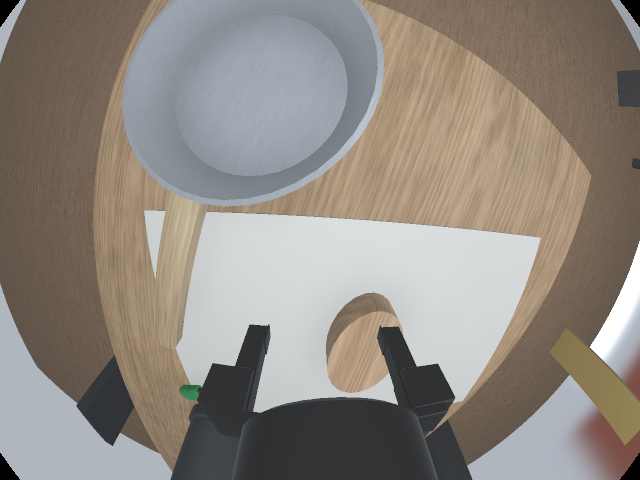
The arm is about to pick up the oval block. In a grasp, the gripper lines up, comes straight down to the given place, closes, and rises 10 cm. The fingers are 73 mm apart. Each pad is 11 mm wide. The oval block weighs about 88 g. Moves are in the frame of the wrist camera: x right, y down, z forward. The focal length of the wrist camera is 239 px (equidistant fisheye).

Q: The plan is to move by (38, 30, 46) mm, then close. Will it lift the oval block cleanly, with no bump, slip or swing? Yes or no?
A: Yes

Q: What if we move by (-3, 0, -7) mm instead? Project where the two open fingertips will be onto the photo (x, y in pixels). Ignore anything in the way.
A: (262, 334) and (375, 336)

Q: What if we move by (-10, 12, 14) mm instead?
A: (261, 337) and (359, 339)
